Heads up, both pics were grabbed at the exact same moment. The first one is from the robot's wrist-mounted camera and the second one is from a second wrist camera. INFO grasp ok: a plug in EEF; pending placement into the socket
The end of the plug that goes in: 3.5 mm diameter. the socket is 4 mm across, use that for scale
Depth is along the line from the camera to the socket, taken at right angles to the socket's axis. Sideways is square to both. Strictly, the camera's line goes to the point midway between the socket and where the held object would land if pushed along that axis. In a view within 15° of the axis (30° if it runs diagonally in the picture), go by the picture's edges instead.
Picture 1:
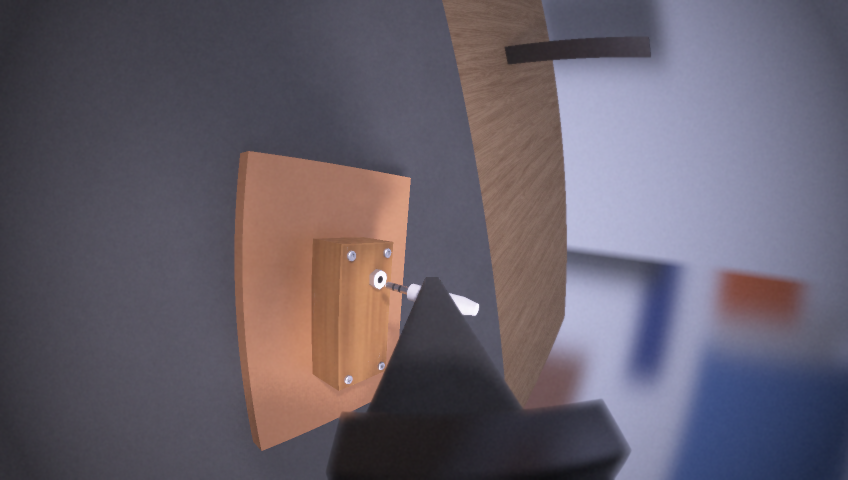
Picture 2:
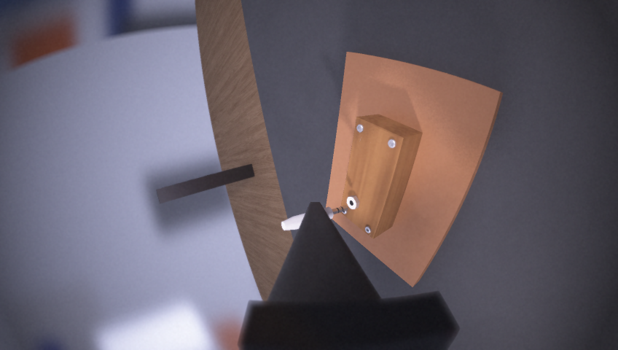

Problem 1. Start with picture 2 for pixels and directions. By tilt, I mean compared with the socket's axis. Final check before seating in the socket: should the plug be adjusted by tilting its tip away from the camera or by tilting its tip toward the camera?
It should be adjusted by tilting its tip 2° away from the camera.
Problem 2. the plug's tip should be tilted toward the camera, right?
no
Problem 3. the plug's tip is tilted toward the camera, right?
yes
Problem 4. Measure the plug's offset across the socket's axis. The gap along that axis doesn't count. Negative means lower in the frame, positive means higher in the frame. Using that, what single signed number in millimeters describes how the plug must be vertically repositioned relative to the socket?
+1.6 mm
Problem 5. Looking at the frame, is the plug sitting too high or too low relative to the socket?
Too low
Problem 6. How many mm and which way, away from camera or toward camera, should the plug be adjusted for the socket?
2.4 mm away from the camera.
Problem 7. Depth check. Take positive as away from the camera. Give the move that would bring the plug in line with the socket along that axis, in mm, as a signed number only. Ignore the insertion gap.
+2.4
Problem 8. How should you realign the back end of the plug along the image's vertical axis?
Tilt it down
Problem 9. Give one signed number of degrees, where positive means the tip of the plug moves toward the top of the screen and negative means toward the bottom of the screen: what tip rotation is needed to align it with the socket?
6
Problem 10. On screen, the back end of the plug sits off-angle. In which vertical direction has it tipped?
Up
